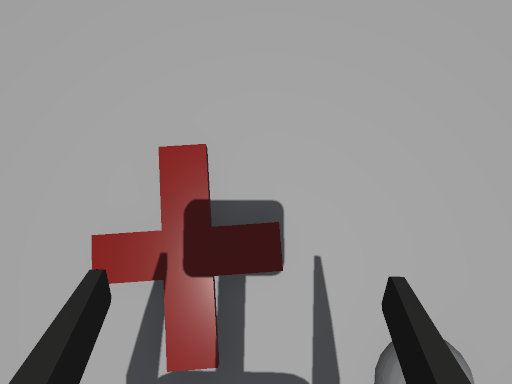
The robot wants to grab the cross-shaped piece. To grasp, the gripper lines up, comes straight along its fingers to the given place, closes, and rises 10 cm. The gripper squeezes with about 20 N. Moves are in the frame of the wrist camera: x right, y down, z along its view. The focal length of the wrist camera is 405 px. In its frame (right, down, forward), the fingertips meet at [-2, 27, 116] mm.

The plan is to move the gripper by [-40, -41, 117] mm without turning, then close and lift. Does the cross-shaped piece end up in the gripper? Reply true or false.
true

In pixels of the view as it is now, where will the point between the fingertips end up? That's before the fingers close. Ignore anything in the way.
[182, 167]
